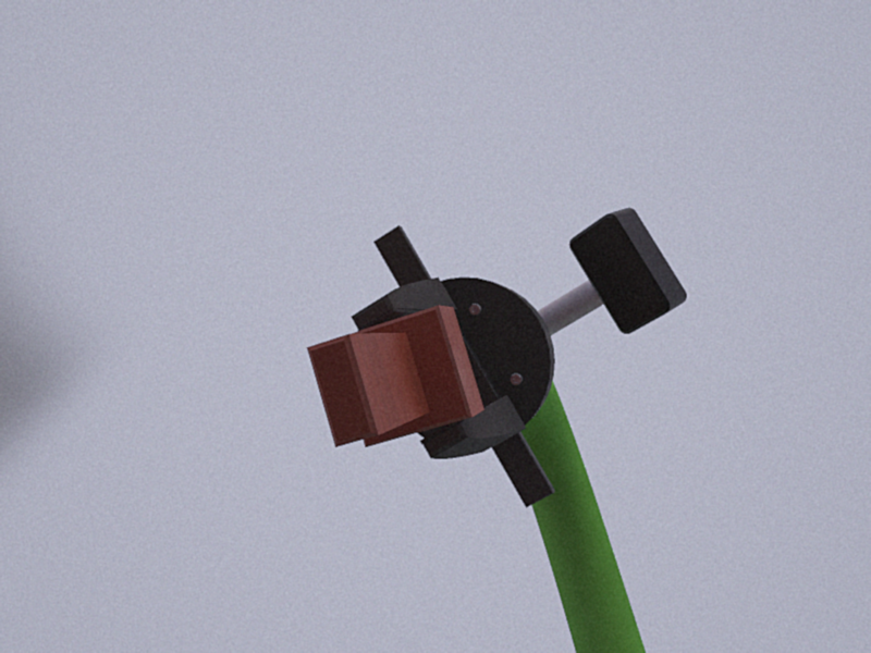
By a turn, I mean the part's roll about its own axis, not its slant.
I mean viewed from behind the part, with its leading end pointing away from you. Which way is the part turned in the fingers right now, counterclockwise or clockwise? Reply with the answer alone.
Counterclockwise

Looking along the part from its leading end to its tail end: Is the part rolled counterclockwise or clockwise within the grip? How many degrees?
Clockwise, 13 deg

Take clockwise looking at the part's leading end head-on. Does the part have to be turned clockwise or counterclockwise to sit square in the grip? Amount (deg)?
Counterclockwise, 13 deg
